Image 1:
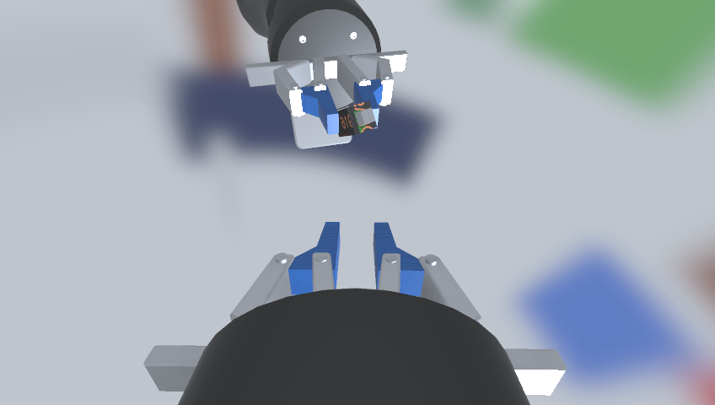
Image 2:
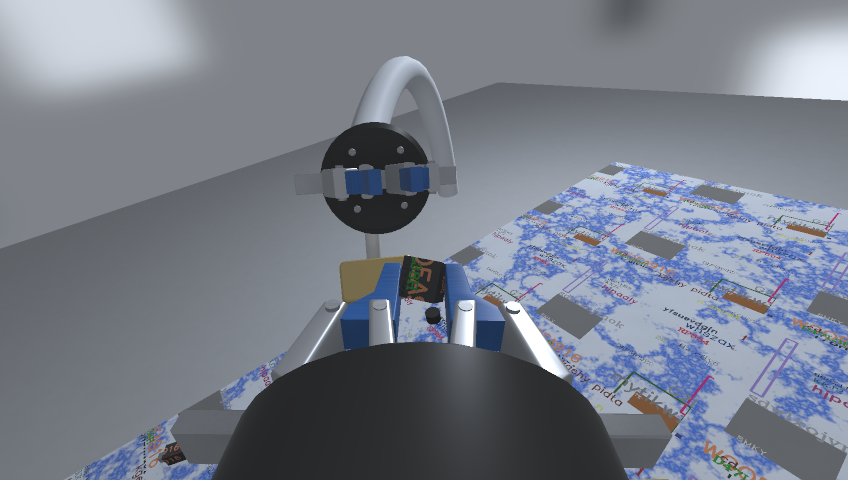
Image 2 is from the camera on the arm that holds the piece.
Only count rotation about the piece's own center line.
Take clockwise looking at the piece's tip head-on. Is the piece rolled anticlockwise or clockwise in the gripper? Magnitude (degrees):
Anticlockwise, 11 degrees

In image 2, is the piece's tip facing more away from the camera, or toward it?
Away

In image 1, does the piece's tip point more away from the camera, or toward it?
Toward
